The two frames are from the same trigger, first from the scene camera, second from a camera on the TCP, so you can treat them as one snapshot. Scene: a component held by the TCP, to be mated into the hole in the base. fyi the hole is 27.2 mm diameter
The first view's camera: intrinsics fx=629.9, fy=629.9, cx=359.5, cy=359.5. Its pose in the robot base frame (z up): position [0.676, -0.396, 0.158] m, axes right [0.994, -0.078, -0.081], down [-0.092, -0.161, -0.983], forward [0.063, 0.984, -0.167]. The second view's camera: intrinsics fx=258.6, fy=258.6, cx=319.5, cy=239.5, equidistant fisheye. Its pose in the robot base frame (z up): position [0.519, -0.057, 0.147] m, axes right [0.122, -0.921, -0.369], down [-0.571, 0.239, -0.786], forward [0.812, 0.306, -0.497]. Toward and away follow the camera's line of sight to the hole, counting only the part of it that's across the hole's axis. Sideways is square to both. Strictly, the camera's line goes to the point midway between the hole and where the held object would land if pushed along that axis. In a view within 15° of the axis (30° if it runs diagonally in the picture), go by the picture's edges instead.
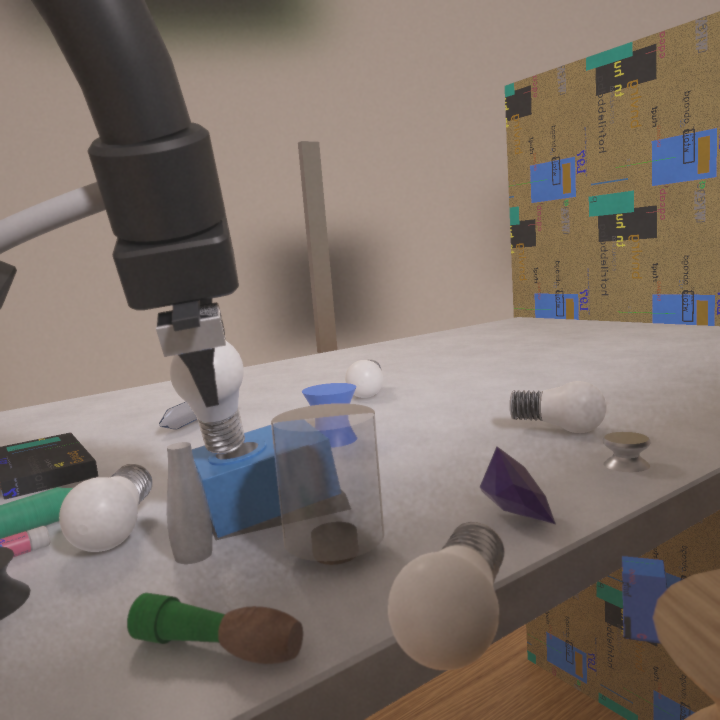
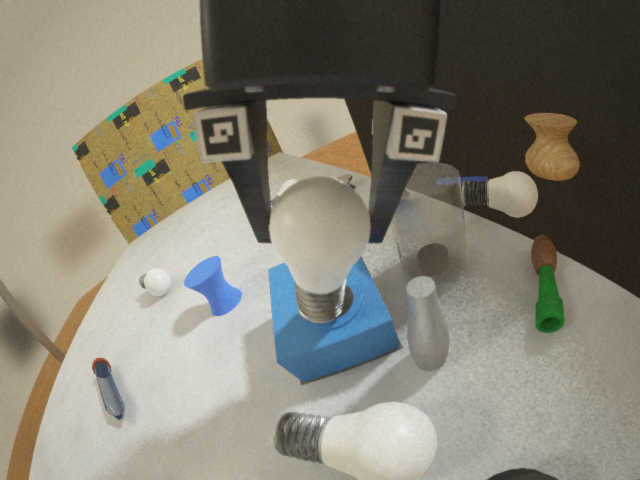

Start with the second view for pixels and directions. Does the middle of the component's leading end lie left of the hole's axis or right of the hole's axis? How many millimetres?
Left, 6.9 mm
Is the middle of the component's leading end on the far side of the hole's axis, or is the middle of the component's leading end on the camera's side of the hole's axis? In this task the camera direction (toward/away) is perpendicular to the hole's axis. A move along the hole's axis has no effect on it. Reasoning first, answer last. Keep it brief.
The second view: leading end at [320, 305], hole at [331, 300]
The first view: leading end at [225, 442], hole at [237, 450]
Let g be the gap along the axis, d the offset away from the second view's camera, and s the offset to the right in the second view
s ≈ -6.9 mm
In the second view it looks 0.6 mm out along the axis: 0.63 g + 0.77 d + 0.03 s = 0.6
In the first view it looks 7.1 mm out along the axis: 0.95 g + 0.09 d - 0.28 s = 7.1
Solving: g = 5.8 mm, d = -3.7 mm
Answer: Camera's side
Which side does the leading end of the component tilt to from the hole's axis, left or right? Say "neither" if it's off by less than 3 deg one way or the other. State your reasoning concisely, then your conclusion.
Leading end at [320, 305]
50 mm back along its center line: [320, 233]
If it were straight, that would be at [279, 242]
The difference has a component of 39.0 px right
At about 2.33 px/mm, that's 39.0 / 2.33 = 16.7 mm
Its rear end leans asin(16.7 / 50) = 20° that way, so its leading end points left
Answer: Left
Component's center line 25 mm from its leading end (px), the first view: [217, 410]
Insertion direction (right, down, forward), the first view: [0.21, 0.96, 0.21]
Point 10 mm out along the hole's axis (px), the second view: [325, 290]
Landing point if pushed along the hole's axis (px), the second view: [323, 311]
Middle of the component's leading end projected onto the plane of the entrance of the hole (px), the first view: [227, 450]
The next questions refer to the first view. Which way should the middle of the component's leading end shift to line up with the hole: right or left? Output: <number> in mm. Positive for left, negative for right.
-5.5
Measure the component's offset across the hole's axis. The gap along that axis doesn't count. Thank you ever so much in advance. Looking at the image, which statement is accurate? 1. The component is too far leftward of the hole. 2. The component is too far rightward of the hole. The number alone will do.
1
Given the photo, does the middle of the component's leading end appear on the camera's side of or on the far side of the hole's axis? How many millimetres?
Far side, 5.5 mm
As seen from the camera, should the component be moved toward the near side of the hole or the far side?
near
